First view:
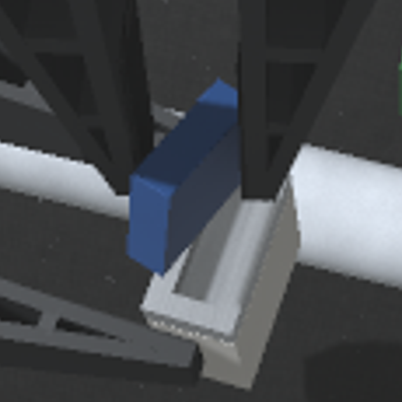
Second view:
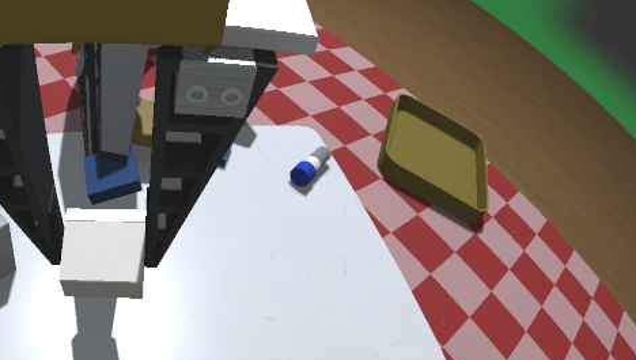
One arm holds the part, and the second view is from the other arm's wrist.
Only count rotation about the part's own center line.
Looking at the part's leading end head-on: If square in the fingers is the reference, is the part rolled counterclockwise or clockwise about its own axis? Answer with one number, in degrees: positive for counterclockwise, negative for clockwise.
30
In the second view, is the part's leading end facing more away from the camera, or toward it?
toward
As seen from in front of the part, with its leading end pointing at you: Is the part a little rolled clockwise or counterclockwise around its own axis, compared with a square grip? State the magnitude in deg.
30° counterclockwise
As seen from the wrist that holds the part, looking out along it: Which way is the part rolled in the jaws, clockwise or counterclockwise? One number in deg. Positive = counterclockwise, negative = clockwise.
-30
